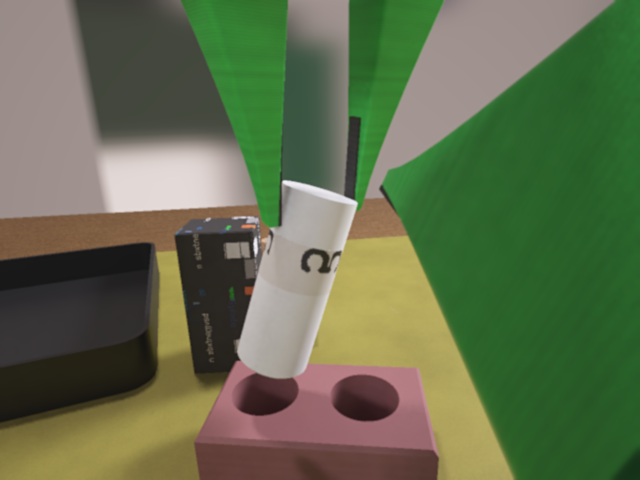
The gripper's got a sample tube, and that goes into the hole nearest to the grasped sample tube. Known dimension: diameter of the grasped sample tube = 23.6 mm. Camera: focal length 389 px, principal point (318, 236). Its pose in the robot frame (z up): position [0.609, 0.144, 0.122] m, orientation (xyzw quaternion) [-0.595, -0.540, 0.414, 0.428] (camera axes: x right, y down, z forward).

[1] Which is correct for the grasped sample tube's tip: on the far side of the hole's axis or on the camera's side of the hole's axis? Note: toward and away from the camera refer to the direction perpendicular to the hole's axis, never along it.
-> camera's side
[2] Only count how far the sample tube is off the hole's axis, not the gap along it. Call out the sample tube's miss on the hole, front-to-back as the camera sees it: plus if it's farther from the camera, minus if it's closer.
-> -7 mm
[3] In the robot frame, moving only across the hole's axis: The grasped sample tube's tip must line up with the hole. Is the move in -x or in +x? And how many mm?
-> -x, 6 mm
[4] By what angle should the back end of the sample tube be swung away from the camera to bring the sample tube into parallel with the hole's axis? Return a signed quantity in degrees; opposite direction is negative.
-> -1
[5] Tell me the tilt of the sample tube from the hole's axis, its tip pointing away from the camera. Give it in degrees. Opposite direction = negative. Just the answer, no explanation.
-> -1
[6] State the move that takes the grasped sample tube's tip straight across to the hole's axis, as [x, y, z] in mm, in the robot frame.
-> [-6.4, -3.8, 0.0]
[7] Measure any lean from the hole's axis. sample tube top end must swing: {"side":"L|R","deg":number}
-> {"side":"L","deg":18}
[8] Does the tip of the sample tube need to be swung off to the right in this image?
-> Yes.
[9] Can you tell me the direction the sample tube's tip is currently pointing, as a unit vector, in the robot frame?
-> [0.05, -0.31, -0.95]
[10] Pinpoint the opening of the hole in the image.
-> (265, 391)
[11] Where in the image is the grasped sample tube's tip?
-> (271, 358)
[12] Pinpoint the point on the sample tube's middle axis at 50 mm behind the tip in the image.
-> (312, 217)
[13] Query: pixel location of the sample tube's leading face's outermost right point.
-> (301, 363)
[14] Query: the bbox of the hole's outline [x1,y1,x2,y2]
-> [231, 370, 298, 415]
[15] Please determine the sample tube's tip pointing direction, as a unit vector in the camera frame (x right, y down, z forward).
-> [-0.28, 0.94, 0.21]
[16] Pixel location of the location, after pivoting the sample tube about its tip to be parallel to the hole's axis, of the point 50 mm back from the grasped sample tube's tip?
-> (260, 213)
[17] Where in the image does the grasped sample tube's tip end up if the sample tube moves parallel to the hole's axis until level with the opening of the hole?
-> (275, 403)
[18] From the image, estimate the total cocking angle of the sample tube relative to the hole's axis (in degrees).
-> 18°
